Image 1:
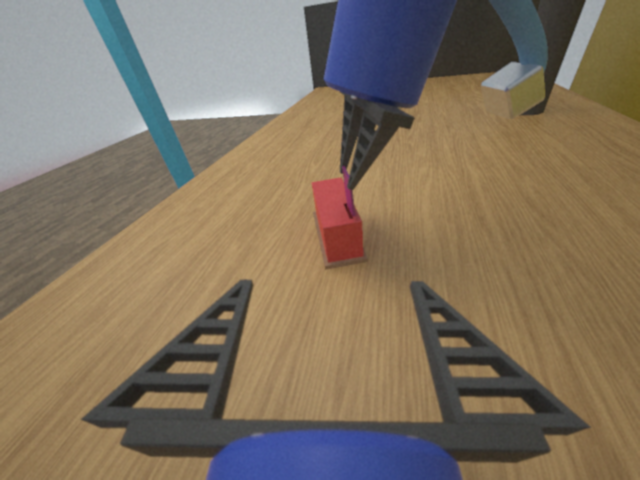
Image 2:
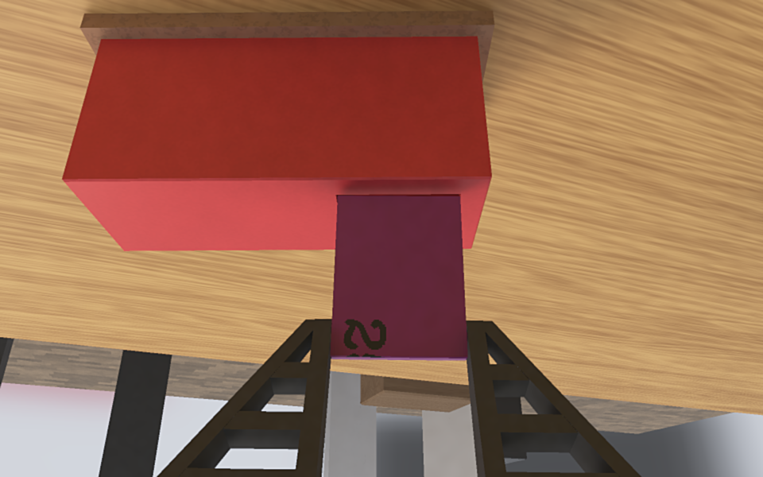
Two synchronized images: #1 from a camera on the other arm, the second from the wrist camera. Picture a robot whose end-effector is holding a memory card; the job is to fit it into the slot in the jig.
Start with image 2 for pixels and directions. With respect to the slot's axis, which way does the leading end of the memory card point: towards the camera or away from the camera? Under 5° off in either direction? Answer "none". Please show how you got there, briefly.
Leading end at (398, 197)
30 mm back along its center line: (398, 347)
If it were straight, that would be at (401, 345)
The difference has a component of 2.8 px away from the camera
At about 1.71 px/mm, that's 2.8 / 1.71 = 1.6 mm
Its tail end leans asin(1.6 / 30) = 3° that way, so its leading end points towards the camera
Answer: none

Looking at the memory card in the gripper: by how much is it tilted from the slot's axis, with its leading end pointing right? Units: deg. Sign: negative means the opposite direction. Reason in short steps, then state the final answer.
Leading end at (398, 197)
30 mm back along its center line: (398, 347)
If it were straight, that would be at (401, 345)
The difference has a component of 3.0 px left
At about 5.69 px/mm, that's 3.0 / 5.69 = 0.5 mm
Its tail end leans asin(0.5 / 30) = 1° that way, so its leading end points right
Answer: +1

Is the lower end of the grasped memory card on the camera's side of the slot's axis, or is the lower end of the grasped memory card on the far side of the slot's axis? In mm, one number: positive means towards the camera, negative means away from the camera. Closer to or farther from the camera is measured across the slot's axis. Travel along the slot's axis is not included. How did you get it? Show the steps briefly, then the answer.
Image 2: leading end at (398, 197), slot at (398, 198)
Image 1: leading end at (350, 209), slot at (348, 210)
Let g be the gap along the axis, d the offset away from image 2's camera, and s the offset to the right in image 2
s ≈ 0.1 mm
In image 2 it looks -0.1 mm out along the axis: 0.86 g + 0.52 d = -0.1
In image 1 it looks 2.3 mm across the axis (right is positive): -0.98 d + 0.21 s = 2.3
Solving: g = 1.3 mm, d = -2.3 mm
Answer: +2.3

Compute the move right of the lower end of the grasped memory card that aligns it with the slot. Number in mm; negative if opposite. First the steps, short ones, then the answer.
Leading end at (398, 197), slot at (398, 198)
Gap along the axis ≈ 1.3 mm
Pushed straight in, it lands at (398, 192)
Its miss has a component of 0.6 px right
Scale that way ≈ 5.0 px/mm
Offset = 0.6 / 5.0 = 0.1 mm
Answer: -0.1

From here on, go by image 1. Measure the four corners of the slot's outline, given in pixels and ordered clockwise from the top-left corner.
(343, 203), (346, 203), (353, 218), (349, 219)

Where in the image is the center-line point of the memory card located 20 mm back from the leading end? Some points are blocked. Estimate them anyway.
(348, 186)

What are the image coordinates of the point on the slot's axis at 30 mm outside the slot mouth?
(346, 176)

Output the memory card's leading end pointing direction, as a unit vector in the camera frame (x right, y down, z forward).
[0.17, 0.77, 0.62]

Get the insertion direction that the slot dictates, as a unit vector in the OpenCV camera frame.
[0.11, 0.77, 0.63]

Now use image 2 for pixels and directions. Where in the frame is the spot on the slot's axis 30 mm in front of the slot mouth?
(400, 342)

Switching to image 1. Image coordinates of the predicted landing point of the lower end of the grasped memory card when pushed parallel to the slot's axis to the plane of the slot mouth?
(351, 210)

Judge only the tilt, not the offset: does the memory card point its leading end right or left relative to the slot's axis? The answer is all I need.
Right

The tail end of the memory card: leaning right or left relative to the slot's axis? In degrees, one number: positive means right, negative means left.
-3
